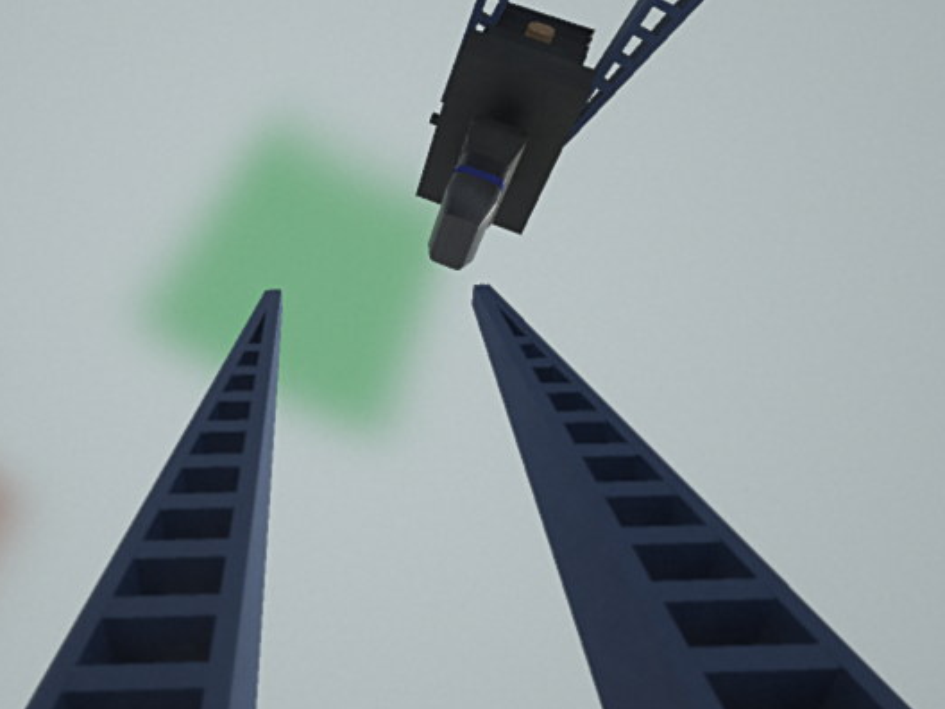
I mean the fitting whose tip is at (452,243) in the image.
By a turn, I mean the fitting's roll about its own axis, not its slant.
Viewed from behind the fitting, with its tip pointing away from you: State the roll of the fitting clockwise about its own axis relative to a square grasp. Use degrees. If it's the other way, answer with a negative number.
10.5
